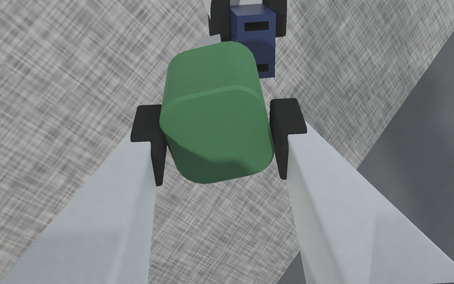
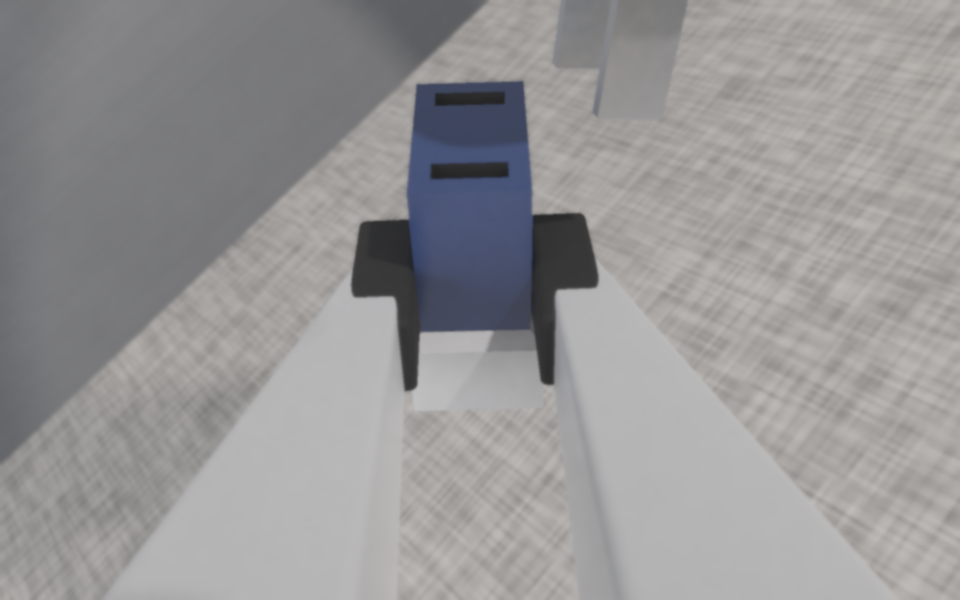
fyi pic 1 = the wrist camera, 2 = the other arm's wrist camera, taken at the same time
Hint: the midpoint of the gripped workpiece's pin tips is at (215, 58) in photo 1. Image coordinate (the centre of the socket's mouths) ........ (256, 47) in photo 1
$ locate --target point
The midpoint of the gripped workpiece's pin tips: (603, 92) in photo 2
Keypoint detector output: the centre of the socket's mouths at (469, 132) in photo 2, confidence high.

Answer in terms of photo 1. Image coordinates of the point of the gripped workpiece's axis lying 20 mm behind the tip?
(216, 93)
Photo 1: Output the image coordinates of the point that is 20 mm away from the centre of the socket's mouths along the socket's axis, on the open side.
(274, 67)
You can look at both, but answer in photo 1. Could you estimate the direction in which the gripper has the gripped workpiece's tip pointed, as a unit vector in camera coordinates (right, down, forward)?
[-0.05, -0.59, 0.80]
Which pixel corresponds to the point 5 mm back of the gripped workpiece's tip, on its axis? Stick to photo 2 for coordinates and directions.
(612, 41)
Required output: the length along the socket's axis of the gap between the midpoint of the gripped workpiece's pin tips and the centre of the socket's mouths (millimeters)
3.2
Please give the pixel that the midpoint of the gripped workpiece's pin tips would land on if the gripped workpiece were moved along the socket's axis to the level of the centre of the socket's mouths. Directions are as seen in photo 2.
(601, 121)
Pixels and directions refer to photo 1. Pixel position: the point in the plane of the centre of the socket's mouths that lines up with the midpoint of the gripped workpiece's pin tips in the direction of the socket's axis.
(213, 55)
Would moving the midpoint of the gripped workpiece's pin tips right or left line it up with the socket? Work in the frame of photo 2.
Left
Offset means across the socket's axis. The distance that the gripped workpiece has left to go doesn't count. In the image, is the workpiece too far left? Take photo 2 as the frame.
No
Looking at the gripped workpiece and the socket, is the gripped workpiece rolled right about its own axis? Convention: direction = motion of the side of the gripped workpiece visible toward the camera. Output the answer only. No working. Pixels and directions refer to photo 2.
Yes
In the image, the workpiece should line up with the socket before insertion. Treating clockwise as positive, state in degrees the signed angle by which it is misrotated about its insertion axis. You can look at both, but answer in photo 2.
-12°
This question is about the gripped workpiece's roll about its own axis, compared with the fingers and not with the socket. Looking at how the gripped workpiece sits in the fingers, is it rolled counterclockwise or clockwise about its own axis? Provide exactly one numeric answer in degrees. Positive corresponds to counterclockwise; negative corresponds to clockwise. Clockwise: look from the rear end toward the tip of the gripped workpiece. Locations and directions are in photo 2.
+12
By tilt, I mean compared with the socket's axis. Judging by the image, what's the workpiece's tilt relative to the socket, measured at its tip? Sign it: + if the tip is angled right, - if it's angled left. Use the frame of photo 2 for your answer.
-6°
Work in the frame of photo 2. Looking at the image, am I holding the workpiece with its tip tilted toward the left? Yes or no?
Yes
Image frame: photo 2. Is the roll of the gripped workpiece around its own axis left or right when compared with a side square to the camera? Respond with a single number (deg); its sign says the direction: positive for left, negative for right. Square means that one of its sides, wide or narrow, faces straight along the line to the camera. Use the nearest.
-23
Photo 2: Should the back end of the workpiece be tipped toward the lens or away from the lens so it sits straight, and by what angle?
Toward the lens, 10°
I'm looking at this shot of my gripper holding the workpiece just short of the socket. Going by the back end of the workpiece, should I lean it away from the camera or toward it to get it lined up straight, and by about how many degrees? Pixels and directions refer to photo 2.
Toward the camera, 10°
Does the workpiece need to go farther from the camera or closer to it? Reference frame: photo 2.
Closer to the camera, by 2.1 mm.
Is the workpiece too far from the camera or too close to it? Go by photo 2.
Too far from the camera, by 2.1 mm.
